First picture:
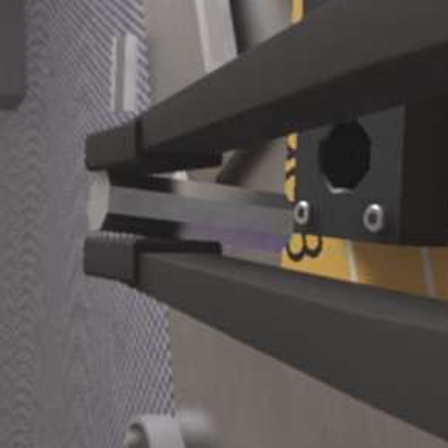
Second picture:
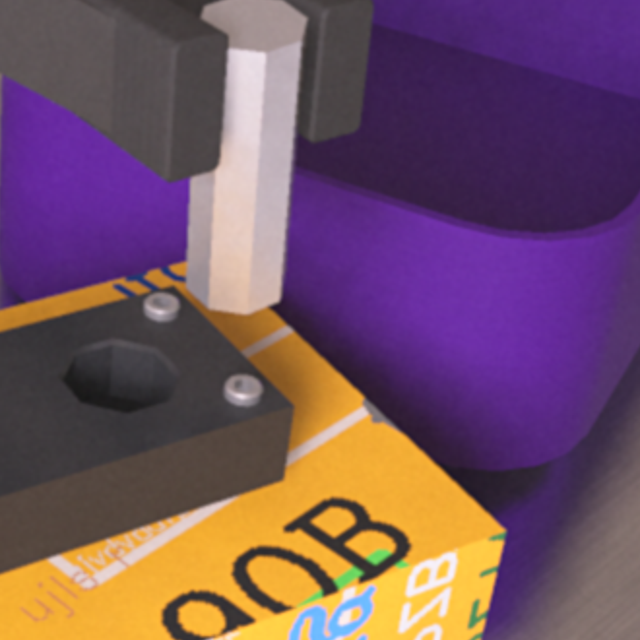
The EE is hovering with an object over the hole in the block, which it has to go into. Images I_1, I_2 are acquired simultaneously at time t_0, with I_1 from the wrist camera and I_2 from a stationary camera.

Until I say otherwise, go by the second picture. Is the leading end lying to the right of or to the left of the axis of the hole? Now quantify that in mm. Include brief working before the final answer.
Leading end at [235, 282], hole at [120, 374]
Gap along the axis ≈ 14.2 mm
Pushed straight in, it lands at [226, 360]
Its miss has a component of 104.8 px to the right
Scale that way ≈ 6.69 px/mm
Offset = 104.8 / 6.69 = 15.7 mm
Answer: right, 15.7 mm
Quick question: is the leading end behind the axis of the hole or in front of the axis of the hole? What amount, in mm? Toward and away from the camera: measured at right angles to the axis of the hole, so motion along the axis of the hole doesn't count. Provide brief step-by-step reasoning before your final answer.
The second picture: leading end at [235, 282], hole at [120, 374]
The first picture: leading end at [276, 223], hole at [342, 155]
Let g be the gap along the axis, d the offset away from the second picture's camera, and s the offset to the right in the second picture
s ≈ 15.7 mm
In the second picture it looks 14.8 mm out along the axis: 0.8 g + 0.6 d - 0.02 s = 14.8
In the first picture it looks 12.5 mm out along the axis: 0.77 g - 0.55 d + 0.32 s = 12.5
Solving: g = 14.2 mm, d = 6.3 mm
Answer: behind, 6.3 mm
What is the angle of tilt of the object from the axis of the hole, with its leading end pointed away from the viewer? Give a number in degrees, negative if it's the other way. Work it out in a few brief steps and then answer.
If it were straight, the object would be seen about 57° from end-on
It's seen about 51° from end-on
Its tail end leans 57 - 51 = 6° toward the viewer, so its leading end points away from the viewer
Answer: 6
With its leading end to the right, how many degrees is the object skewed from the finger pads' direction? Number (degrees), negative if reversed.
6
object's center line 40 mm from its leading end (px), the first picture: [115, 202]
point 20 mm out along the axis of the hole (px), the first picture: [267, 151]
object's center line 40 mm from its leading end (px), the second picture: [250, 49]
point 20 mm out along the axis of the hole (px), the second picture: [128, 262]
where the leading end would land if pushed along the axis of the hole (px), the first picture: [329, 224]
